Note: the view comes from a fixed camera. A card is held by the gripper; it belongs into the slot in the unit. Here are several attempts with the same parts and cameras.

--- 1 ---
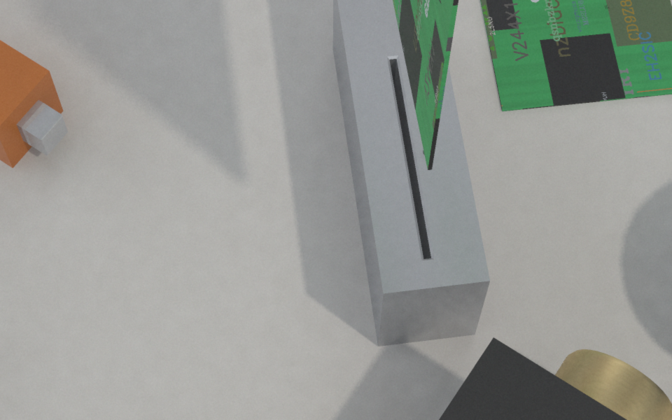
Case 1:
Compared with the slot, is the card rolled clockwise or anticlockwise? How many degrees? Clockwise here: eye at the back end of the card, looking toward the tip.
anticlockwise, 1 deg
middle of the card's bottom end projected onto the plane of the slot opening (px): (397, 153)

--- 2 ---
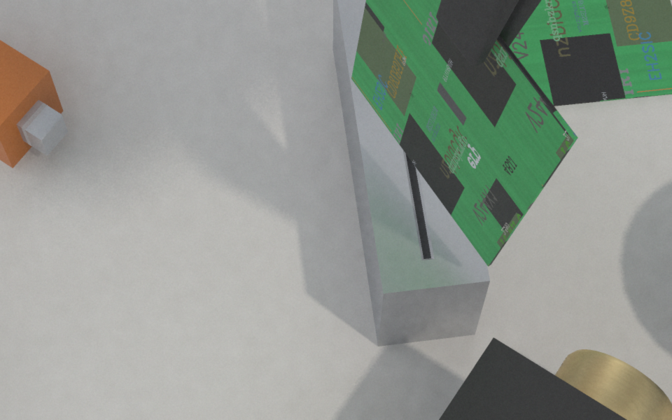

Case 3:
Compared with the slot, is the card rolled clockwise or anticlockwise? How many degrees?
anticlockwise, 27 deg
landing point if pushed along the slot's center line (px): (416, 199)

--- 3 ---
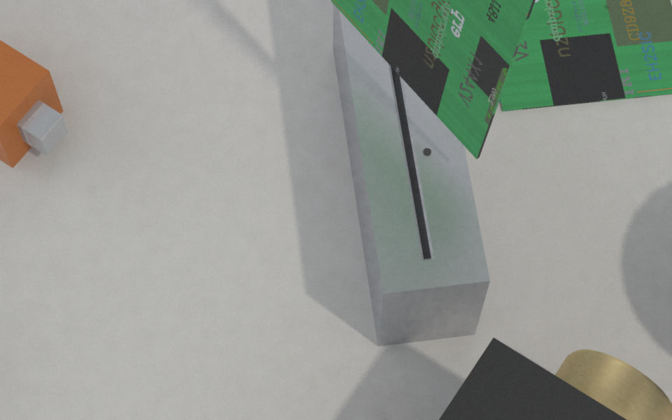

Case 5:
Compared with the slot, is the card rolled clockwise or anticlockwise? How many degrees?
anticlockwise, 31 deg
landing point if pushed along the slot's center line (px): (400, 104)

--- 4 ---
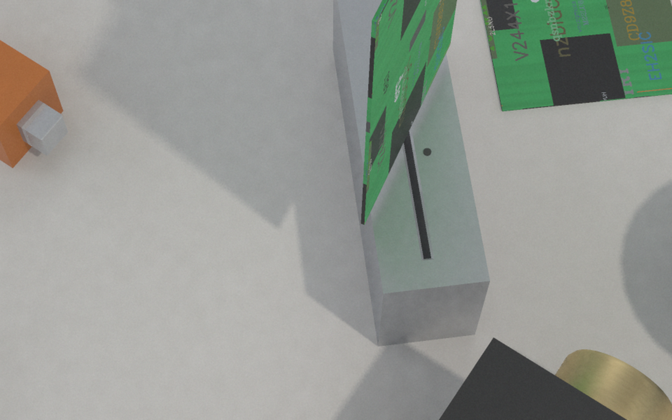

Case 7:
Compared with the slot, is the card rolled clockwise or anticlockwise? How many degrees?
clockwise, 31 deg
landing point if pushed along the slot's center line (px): (406, 139)

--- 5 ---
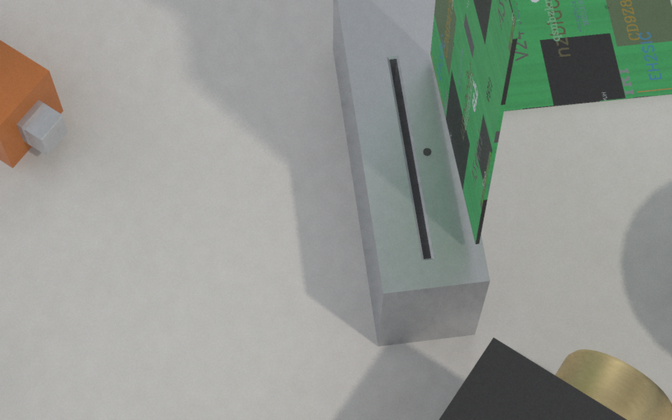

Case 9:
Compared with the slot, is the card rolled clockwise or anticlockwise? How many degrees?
anticlockwise, 2 deg
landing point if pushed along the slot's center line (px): (452, 152)
